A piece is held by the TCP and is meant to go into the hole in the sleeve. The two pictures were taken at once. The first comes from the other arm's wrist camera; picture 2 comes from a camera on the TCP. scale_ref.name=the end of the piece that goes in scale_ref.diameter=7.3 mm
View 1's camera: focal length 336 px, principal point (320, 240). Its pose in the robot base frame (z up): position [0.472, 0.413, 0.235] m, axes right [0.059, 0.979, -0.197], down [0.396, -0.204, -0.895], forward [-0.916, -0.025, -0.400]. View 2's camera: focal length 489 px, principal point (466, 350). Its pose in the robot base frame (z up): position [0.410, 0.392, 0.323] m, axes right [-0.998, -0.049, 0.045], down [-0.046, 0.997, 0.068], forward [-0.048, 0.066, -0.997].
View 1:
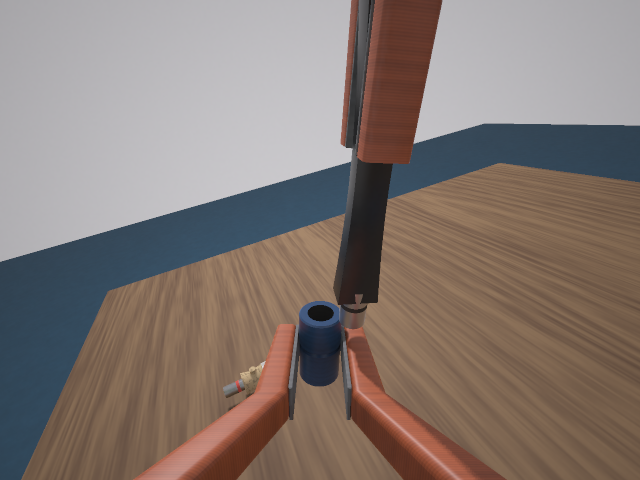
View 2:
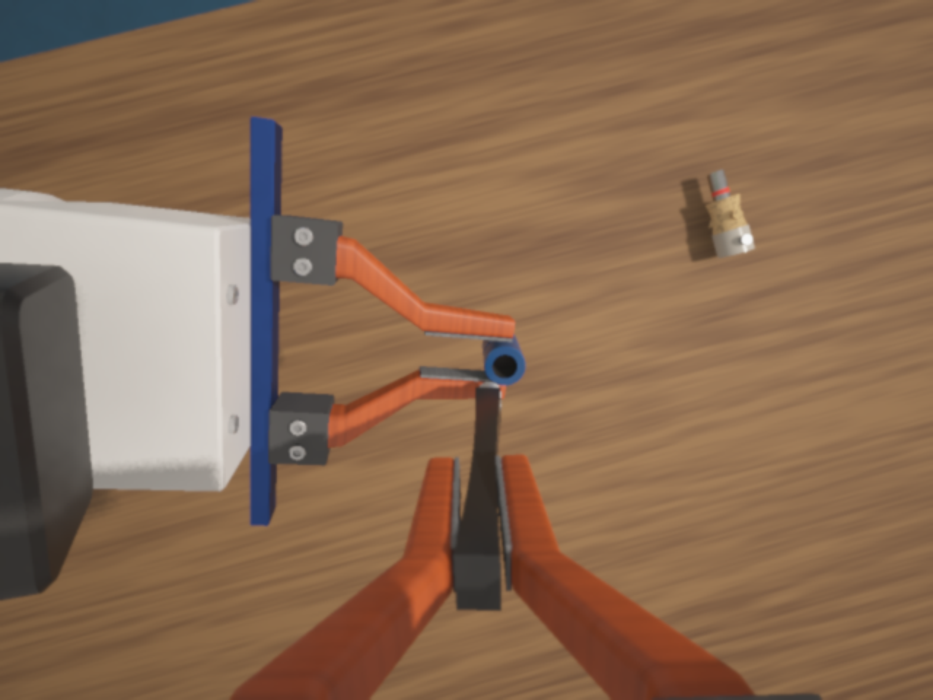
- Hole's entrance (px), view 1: (320, 312)
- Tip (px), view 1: (351, 320)
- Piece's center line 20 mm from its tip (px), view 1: (359, 259)
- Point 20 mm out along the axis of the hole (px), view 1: (322, 251)
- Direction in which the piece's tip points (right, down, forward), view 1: [-0.05, 0.87, 0.48]
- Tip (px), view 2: (489, 392)
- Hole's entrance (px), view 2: (504, 366)
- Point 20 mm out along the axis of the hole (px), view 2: (510, 390)
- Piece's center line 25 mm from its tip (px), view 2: (487, 430)
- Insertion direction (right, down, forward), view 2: [0.00, -0.28, 0.96]
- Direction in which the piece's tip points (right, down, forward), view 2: [0.07, -0.30, 0.95]
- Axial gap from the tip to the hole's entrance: 0 mm
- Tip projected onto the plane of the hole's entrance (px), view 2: (489, 392)
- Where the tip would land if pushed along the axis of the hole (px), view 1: (351, 321)
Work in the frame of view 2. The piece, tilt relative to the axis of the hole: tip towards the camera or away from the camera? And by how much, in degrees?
1° towards
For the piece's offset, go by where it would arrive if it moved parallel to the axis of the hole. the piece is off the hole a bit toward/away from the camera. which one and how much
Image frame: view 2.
away, 7 mm
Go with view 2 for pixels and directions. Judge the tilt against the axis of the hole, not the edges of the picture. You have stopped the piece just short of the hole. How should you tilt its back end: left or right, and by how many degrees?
Right, 4°
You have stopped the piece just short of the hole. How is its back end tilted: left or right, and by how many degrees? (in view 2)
Left, 4°
